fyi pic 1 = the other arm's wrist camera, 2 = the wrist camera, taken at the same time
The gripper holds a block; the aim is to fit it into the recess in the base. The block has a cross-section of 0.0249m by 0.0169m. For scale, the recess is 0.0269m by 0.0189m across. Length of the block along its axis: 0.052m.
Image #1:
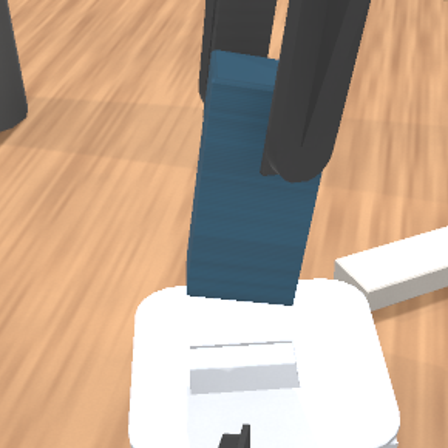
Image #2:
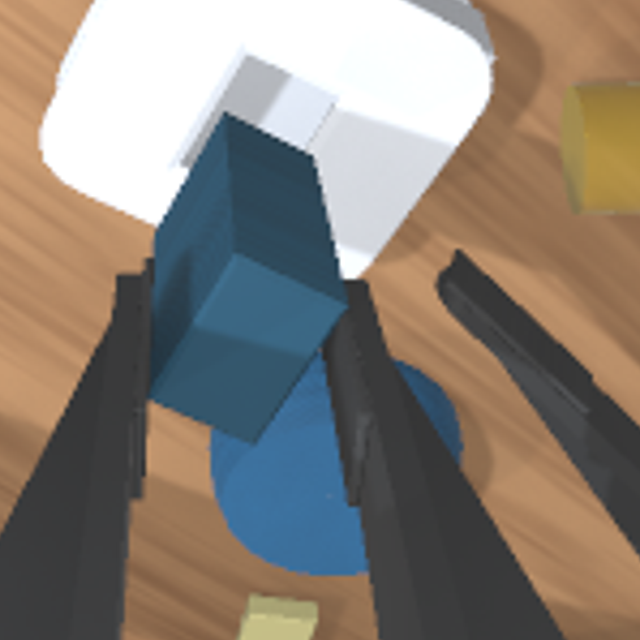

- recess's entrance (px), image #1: (243, 363)
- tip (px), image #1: (238, 282)
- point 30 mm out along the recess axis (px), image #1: (239, 263)
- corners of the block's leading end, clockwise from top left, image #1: (189, 260), (283, 270), (288, 305), (189, 296)
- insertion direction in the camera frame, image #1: [-0.02, 0.76, 0.65]
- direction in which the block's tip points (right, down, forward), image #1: [-0.19, 0.77, 0.61]
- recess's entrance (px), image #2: (258, 134)
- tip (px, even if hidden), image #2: (232, 193)
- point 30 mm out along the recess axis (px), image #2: (254, 230)
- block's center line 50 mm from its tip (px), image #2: (245, 350)
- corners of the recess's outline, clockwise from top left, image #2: (247, 55), (340, 100), (268, 208), (179, 167)
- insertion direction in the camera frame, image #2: [0.12, -0.55, 0.83]
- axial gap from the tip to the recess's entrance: 21.8 mm
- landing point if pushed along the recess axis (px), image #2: (237, 126)
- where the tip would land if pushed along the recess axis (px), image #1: (241, 353)

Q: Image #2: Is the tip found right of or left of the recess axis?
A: left

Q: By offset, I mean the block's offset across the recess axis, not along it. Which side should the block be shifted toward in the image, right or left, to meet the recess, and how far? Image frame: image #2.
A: Right, 3.9 mm

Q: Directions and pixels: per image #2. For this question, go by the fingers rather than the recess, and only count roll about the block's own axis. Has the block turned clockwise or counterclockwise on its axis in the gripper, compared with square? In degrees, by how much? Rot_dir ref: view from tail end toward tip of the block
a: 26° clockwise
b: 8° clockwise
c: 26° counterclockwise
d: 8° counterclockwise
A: a

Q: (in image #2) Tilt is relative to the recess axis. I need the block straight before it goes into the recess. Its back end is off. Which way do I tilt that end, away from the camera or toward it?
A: Away from the camera.

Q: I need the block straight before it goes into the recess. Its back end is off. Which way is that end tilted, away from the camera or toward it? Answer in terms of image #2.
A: Toward the camera.

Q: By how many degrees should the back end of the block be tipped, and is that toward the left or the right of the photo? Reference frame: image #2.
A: 4°, toward the left.

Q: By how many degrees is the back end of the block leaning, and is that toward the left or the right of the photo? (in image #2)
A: 4°, toward the right.

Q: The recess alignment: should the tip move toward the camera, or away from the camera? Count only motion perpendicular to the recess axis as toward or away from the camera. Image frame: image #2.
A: away

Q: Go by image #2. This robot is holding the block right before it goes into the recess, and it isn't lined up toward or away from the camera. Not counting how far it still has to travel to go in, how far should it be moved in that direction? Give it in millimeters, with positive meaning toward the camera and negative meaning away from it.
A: -1.5 mm

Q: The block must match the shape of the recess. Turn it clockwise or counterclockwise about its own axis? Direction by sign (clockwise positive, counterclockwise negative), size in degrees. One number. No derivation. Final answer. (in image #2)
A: -1
